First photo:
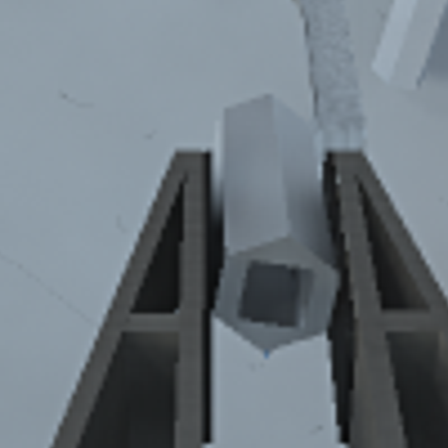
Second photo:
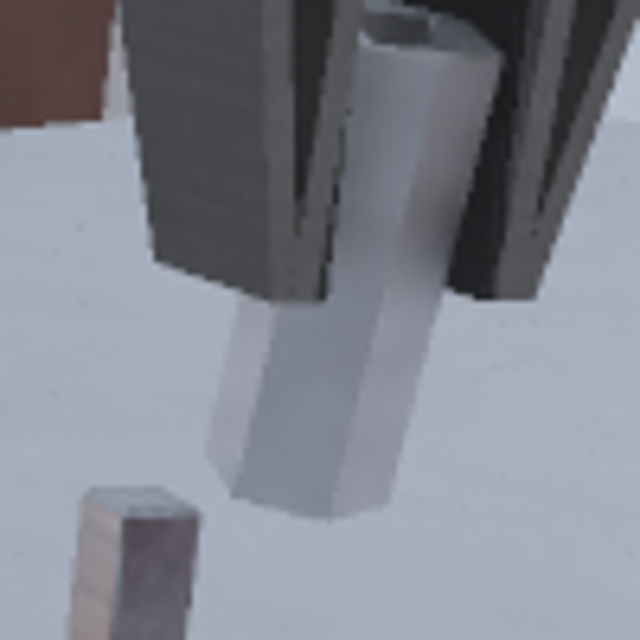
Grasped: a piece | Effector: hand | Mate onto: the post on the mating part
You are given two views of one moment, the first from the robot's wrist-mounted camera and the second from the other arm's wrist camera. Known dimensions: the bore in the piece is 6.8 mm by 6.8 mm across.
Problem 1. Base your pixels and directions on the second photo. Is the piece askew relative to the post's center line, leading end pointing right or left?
Left

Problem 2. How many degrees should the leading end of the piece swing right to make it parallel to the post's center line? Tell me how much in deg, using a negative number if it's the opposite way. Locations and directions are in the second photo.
+6

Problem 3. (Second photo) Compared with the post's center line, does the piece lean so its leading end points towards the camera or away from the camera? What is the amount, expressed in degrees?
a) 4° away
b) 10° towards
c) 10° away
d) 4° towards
c

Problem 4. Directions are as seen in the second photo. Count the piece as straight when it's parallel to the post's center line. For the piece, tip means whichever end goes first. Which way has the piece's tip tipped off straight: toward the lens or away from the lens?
Away from the lens, by 10°.

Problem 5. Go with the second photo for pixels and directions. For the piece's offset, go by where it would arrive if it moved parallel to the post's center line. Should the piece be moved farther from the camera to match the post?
No

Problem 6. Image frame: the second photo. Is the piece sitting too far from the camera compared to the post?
Yes

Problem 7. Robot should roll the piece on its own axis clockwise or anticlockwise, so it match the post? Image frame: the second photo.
anticlockwise

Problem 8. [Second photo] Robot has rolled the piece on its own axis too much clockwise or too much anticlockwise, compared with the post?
clockwise
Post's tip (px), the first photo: (341,149)
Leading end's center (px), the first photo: (260,140)
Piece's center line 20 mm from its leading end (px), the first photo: (269,225)
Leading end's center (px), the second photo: (294,482)
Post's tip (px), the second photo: (142,496)
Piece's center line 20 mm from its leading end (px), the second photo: (359,214)
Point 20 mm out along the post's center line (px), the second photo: (176,208)
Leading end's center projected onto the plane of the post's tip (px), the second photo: (292,501)
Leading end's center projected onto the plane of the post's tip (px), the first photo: (260,133)

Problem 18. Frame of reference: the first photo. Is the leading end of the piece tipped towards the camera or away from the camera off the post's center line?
Away

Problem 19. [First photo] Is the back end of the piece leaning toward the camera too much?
Yes
